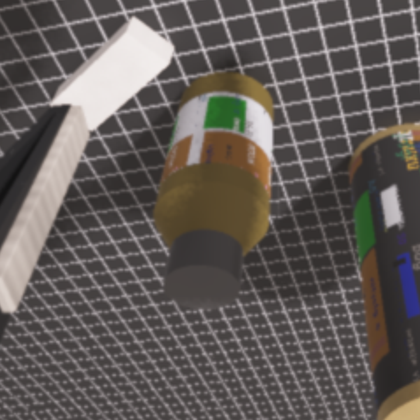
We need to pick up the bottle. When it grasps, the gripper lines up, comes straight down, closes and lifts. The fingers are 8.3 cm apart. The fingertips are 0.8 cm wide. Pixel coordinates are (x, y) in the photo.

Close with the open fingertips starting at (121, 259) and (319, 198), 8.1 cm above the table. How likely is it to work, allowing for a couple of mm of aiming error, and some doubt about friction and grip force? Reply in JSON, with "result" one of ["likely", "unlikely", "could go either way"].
{"result": "could go either way"}
